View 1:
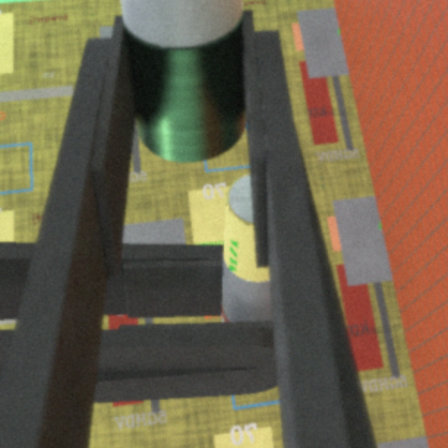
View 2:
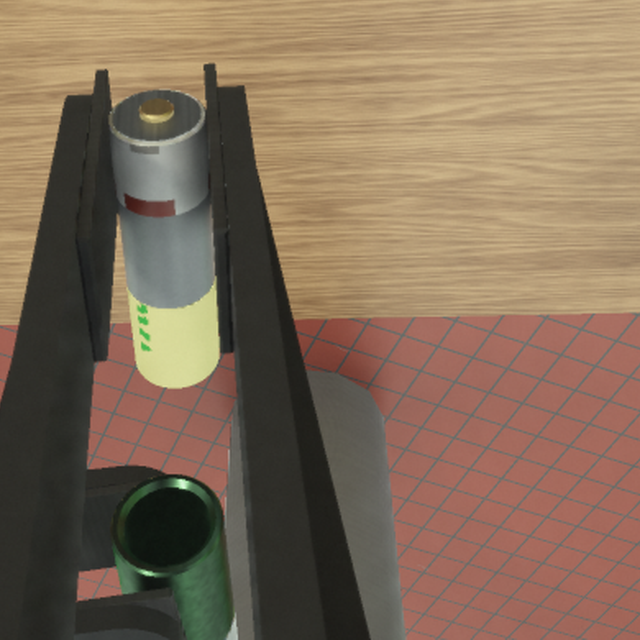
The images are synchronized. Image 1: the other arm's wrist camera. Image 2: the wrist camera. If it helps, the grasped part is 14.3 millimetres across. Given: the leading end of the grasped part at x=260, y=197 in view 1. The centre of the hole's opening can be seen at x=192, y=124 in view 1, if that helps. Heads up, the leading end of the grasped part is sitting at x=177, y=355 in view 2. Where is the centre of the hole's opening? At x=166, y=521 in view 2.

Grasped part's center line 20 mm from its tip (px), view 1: x=256, y=257
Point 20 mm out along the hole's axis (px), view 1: x=197, y=199
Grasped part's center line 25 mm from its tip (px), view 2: x=168, y=245
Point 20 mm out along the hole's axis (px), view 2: x=154, y=440
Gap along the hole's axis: 25.5 mm
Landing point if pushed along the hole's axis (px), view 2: x=191, y=458
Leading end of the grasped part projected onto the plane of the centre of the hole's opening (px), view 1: x=258, y=104
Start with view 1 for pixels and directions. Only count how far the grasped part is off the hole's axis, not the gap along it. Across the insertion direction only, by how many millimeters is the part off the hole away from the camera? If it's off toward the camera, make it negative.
+4.4 mm
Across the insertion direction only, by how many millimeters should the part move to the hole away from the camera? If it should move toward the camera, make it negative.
-4.4 mm
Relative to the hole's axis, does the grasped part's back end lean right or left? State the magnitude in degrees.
3.1° left
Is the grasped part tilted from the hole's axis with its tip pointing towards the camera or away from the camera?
Towards
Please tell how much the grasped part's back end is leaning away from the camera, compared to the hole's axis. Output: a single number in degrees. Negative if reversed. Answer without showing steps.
+2.2
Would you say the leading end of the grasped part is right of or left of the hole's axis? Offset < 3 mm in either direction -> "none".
Right
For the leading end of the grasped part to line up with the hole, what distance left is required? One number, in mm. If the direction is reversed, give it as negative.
+12.4
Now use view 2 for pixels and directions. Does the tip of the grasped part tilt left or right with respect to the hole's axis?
Left
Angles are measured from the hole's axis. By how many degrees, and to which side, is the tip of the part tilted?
1.8° to the left
